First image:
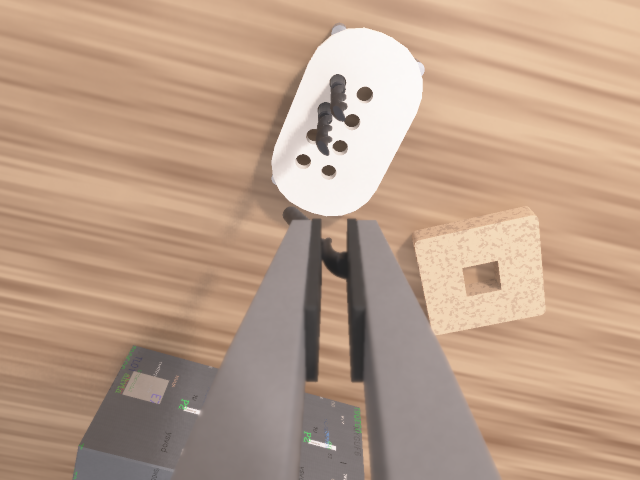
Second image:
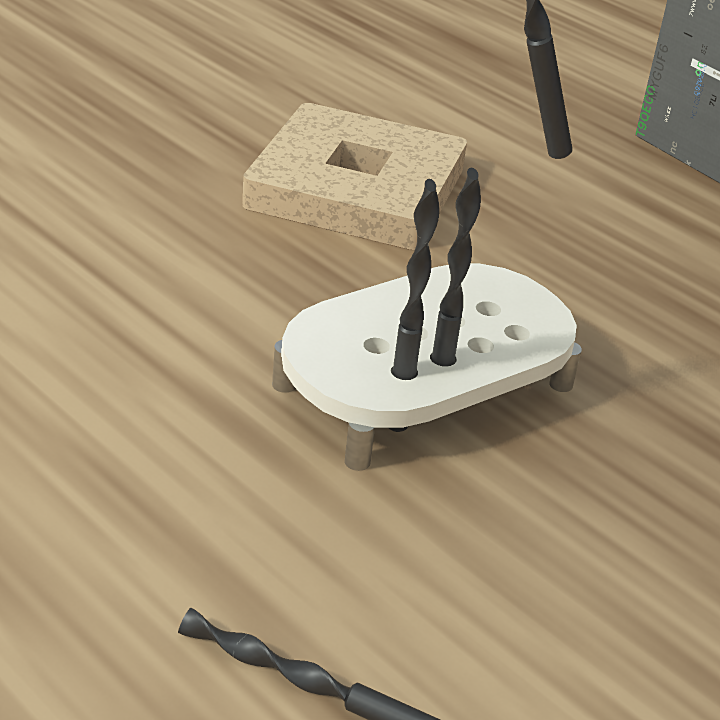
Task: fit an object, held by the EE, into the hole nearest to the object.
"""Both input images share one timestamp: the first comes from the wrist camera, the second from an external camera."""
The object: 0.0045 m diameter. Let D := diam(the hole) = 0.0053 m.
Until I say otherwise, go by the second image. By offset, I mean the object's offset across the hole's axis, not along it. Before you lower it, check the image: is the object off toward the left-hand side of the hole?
No

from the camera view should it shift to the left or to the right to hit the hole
to the left

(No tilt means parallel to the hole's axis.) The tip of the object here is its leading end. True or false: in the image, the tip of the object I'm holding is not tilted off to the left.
True

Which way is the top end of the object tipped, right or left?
It's tipped left.

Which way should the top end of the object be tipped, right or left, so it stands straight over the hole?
It should be tipped right.

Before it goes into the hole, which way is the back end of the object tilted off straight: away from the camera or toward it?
The back end is tilted 9° toward the camera.

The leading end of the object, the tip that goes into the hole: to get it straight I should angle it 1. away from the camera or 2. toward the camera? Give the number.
2
